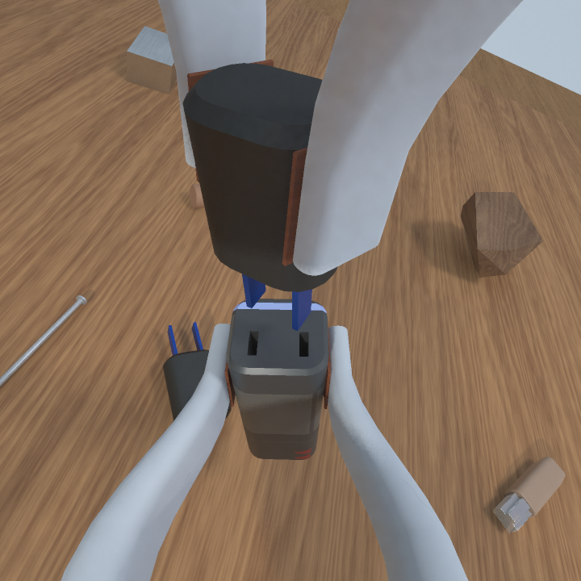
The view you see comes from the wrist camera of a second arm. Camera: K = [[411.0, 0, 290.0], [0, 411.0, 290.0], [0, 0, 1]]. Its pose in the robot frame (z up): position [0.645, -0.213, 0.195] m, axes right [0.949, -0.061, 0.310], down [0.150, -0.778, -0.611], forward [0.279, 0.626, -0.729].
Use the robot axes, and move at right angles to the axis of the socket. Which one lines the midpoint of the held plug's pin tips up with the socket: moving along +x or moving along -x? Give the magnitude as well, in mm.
-x, 0.4 mm

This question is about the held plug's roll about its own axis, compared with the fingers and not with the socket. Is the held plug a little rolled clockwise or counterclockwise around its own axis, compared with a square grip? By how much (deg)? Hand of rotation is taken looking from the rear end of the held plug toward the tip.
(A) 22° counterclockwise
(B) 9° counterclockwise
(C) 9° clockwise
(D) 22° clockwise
A

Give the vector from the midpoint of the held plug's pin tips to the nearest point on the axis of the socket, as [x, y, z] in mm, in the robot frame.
[-0.4, -4.3, -0.1]

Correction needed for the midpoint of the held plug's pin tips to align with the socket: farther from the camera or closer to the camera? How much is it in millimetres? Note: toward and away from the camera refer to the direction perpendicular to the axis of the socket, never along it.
closer, 4.3 mm

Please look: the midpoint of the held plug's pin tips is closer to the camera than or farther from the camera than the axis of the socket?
farther

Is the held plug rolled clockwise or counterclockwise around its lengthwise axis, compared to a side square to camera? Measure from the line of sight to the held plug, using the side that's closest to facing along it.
clockwise

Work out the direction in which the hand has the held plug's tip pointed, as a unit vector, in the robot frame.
[0.31, 0.00, -0.95]

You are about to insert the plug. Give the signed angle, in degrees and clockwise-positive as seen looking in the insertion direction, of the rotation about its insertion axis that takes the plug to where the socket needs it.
-29°

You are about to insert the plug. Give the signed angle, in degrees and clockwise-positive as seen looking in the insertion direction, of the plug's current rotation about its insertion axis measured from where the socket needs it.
+29°

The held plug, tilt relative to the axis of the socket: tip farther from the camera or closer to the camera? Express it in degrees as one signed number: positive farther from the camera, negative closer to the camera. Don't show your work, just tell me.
0

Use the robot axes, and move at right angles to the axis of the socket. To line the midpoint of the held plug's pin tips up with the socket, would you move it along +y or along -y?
-y
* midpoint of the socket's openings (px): (278, 343)
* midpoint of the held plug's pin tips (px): (278, 310)
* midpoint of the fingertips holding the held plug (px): (274, 205)
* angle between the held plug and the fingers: 7°
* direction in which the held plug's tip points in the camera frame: [0.00, 0.63, 0.78]
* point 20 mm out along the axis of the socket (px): (276, 293)
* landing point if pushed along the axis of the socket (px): (279, 329)
